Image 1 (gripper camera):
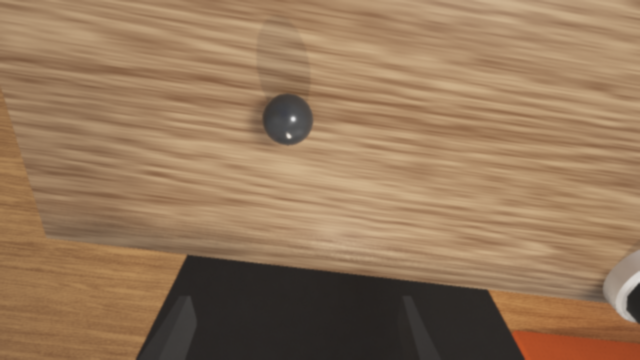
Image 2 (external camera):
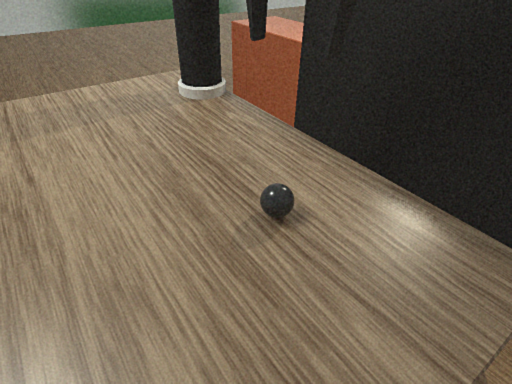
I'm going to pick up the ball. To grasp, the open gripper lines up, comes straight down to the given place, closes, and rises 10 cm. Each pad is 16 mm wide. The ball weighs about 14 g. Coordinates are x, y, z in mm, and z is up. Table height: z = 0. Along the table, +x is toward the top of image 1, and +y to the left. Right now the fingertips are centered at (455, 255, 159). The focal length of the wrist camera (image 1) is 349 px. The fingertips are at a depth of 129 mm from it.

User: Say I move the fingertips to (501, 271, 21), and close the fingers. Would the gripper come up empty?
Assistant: Yes.

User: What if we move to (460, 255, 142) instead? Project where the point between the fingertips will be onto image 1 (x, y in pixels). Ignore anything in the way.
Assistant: (299, 267)

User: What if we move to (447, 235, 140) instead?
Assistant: (345, 286)
